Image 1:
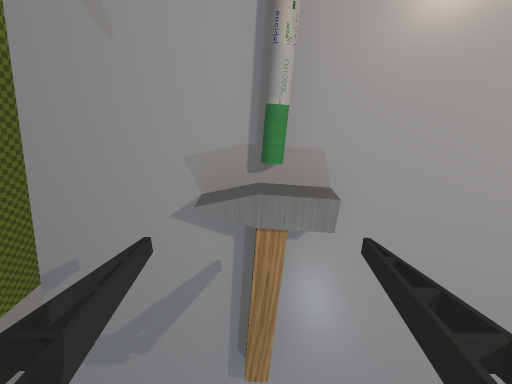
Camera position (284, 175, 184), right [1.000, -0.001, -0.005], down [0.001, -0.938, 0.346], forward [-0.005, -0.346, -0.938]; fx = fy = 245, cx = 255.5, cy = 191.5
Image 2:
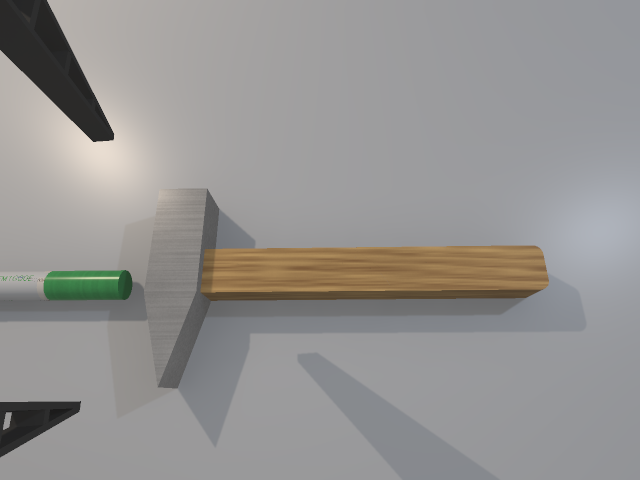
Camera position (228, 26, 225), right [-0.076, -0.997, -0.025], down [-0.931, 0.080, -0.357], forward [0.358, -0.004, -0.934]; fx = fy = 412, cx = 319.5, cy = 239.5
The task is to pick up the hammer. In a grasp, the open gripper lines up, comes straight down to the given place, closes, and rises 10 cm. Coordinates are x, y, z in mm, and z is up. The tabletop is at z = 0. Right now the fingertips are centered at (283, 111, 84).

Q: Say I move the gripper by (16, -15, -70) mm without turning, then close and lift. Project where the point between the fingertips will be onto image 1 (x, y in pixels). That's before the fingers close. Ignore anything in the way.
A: (277, 212)

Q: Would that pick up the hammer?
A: Yes.

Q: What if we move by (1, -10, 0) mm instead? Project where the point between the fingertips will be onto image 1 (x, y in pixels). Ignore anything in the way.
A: (258, 261)

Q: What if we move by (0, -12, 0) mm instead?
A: (256, 266)

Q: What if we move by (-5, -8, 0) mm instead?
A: (245, 258)

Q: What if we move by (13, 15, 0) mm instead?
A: (286, 217)
